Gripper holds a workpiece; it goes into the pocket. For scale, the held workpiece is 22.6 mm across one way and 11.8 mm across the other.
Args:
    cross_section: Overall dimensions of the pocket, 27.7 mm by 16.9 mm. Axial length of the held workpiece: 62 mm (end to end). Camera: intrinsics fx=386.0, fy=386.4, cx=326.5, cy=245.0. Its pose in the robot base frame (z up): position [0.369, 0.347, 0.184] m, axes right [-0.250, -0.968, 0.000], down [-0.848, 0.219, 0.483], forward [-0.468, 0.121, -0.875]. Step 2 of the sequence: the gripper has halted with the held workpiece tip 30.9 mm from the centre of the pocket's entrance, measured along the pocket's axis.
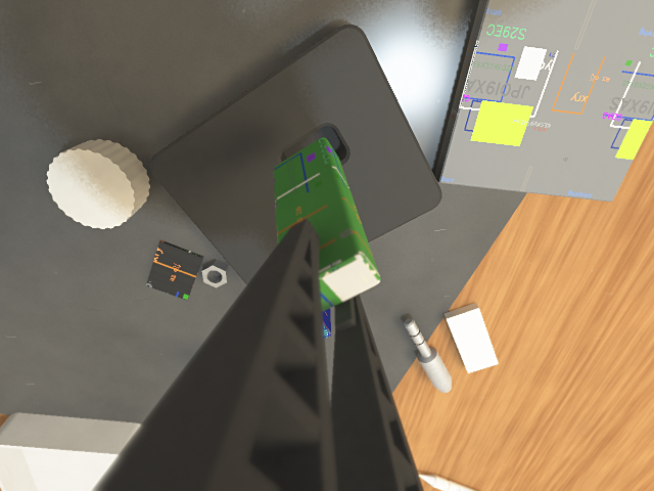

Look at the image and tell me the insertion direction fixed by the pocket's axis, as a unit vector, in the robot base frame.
[0.00, 0.00, -1.00]
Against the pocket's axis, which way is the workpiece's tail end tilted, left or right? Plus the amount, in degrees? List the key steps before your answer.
Leading end at (305, 163)
50 mm back along its center line: (324, 256)
If it were straight, that would be at (296, 224)
The difference has a component of 33.0 px right
At about 3.91 px/mm, that's 33.0 / 3.91 = 8.4 mm
Its tail end leans asin(8.4 / 50) = 10° that way, so its leading end points left
So: right, 10°
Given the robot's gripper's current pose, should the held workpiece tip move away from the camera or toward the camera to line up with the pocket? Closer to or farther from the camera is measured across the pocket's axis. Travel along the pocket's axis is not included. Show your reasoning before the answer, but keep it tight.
Leading end at (305, 163), pocket at (313, 156)
Gap along the axis ≈ 30.9 mm
Pushed straight in, it lands at (309, 142)
Its miss has a component of 13.1 px toward the camera
Scale that way ≈ 2.28 px/mm
Offset = 13.1 / 2.28 = 5.7 mm
So: away
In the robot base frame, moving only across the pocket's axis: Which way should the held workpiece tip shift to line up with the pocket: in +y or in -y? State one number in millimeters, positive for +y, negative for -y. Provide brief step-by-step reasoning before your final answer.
Move right ≈ 2.6 mm, along [-0.39, -0.92, 0.00]
Move away from the camera ≈ 5.8 mm, along [-0.92, 0.39, 0.00]
y: 2.6 × -0.92 + 5.8 × 0.39 = -0.1 mm
So: -0.1
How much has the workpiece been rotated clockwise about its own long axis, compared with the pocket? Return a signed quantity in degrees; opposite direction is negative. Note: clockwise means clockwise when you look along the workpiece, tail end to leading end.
0
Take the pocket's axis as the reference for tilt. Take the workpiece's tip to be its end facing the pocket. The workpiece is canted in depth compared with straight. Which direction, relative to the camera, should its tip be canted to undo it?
Away from the camera
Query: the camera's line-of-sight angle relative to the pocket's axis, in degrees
16°
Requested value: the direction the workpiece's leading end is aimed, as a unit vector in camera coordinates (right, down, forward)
[-0.14, -0.65, 0.75]
